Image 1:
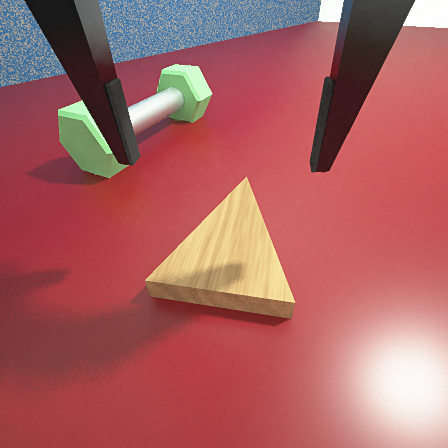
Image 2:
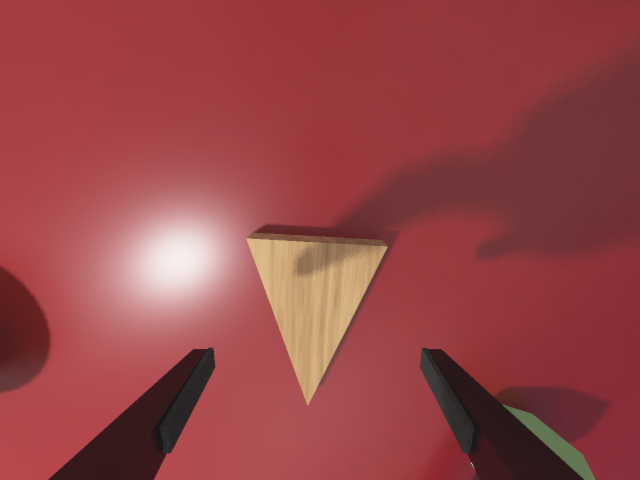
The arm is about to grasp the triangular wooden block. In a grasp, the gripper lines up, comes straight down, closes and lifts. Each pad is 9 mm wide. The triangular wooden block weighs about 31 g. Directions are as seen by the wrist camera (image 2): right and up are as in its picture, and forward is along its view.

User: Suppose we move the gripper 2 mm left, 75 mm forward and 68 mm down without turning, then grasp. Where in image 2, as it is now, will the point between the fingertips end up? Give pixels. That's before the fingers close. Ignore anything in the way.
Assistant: (314, 414)

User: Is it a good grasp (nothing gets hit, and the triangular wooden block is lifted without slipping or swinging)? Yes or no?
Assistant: No
